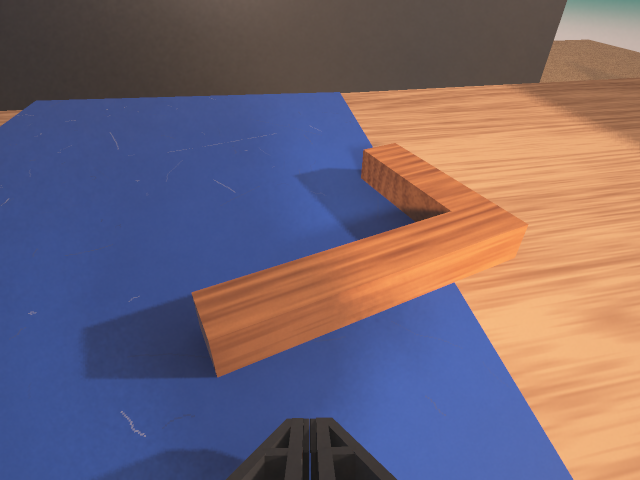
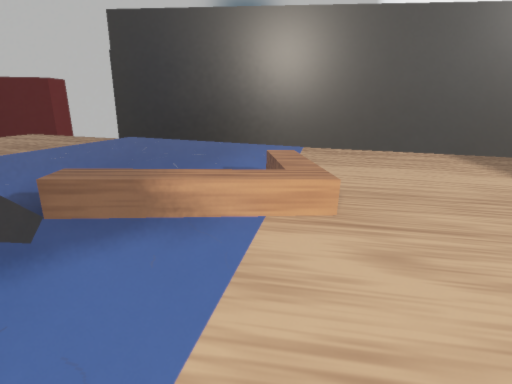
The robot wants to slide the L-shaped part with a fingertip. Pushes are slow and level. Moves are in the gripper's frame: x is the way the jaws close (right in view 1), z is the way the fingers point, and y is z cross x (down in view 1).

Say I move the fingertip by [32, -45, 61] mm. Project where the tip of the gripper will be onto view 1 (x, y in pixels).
[381, 261]

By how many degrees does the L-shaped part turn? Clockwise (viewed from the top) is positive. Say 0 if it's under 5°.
9

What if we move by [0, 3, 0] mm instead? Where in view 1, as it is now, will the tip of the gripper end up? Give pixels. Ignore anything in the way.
[309, 443]
